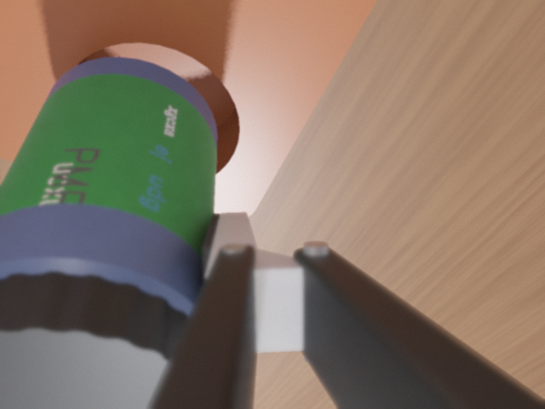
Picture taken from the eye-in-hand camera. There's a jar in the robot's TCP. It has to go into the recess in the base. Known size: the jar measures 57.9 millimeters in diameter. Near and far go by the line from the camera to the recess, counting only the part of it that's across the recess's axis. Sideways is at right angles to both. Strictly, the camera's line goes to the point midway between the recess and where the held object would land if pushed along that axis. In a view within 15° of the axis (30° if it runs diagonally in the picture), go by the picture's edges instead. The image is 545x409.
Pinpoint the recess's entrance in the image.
(152, 126)
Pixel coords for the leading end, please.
(134, 131)
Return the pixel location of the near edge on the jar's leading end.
(152, 65)
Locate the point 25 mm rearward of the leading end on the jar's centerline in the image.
(122, 178)
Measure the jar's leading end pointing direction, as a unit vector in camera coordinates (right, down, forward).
[-0.06, -0.70, 0.71]
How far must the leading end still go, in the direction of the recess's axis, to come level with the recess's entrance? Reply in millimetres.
11.8 mm
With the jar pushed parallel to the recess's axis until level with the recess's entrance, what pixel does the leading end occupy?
(140, 112)
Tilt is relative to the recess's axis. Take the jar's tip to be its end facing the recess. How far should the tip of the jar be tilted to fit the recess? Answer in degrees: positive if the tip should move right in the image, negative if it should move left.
+2.0°
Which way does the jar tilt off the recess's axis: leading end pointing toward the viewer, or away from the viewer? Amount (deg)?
0.9° away
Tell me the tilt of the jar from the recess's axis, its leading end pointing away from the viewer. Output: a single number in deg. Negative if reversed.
+0.9
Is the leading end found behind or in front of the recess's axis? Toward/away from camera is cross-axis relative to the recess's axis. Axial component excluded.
In front
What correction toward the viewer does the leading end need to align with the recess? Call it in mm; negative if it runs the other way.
-4.5
